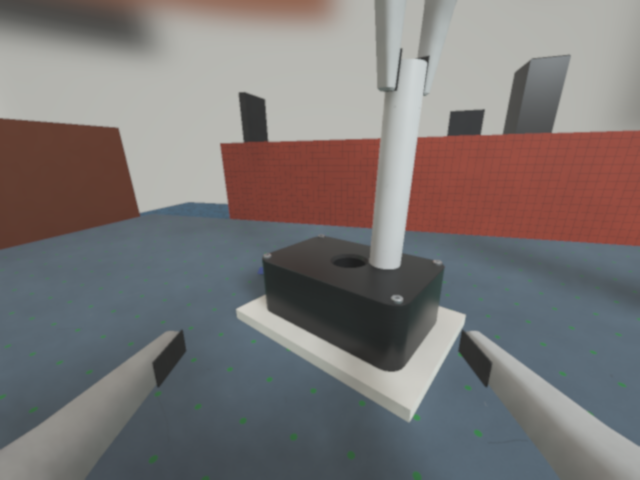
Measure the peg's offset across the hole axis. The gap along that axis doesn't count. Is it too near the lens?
Yes
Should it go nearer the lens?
No
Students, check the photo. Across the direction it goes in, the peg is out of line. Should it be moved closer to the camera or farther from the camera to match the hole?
Farther
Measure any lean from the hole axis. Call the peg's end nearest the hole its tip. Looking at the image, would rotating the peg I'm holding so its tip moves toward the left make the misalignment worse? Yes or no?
Yes
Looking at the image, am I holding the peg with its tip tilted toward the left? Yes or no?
Yes
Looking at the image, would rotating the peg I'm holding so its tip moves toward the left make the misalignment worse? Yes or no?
Yes
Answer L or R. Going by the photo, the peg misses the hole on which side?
R
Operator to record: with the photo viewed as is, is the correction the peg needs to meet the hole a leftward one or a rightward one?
Leftward
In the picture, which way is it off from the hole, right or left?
right
